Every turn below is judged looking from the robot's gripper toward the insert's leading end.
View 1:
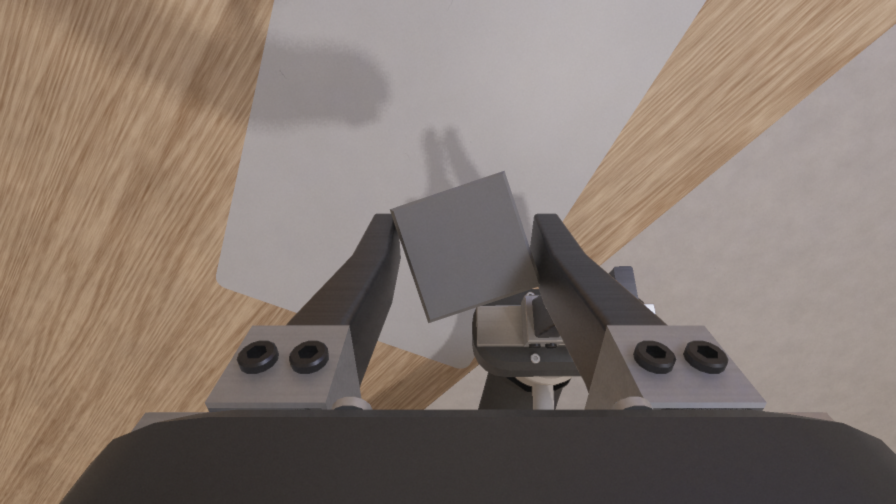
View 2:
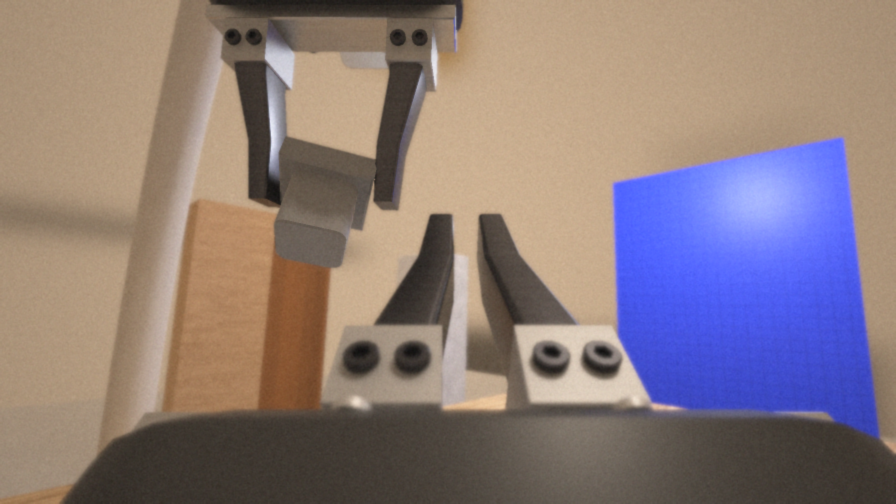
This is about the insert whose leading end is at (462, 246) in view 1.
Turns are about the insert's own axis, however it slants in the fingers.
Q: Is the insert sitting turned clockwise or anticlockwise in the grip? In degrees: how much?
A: anticlockwise, 19°
